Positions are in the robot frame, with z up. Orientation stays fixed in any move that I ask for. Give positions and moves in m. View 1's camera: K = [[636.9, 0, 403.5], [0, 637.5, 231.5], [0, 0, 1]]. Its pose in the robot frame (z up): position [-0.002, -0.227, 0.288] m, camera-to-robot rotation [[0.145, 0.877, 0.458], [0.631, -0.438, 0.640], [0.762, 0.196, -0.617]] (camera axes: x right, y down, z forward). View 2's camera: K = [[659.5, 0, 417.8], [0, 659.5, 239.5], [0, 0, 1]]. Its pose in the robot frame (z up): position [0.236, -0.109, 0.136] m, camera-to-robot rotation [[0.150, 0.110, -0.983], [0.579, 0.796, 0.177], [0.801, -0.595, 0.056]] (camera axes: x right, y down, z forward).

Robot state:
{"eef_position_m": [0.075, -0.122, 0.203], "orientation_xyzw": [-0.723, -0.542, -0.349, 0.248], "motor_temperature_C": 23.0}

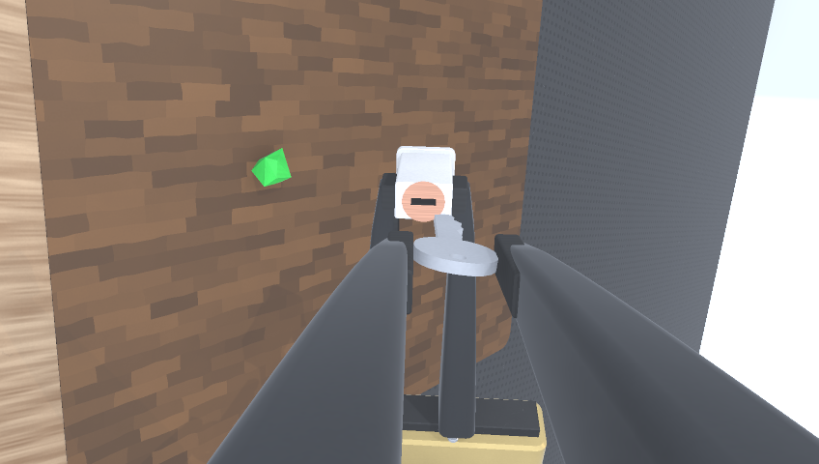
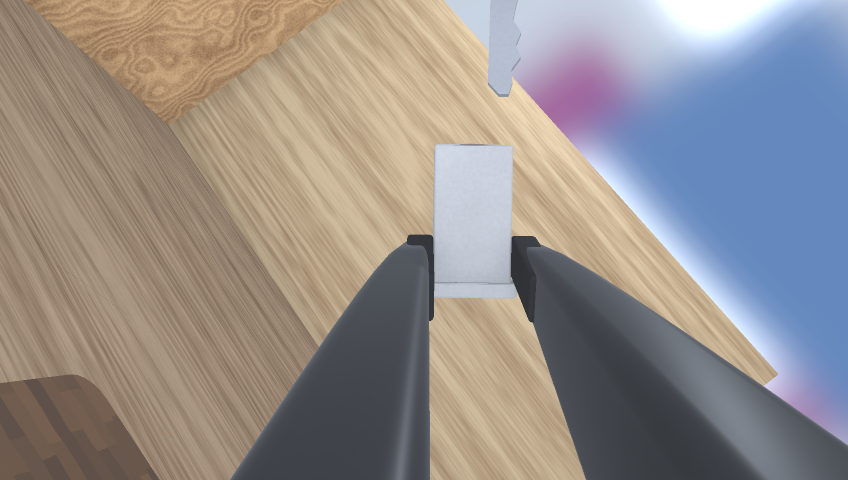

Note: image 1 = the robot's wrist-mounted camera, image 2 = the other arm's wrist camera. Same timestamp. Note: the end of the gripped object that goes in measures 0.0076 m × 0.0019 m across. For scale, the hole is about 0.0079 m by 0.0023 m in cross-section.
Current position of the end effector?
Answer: [0.075, -0.122, 0.203]
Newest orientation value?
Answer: [-0.723, -0.542, -0.349, 0.248]
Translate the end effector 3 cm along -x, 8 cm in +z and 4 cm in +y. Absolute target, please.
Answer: [0.045, -0.082, 0.283]
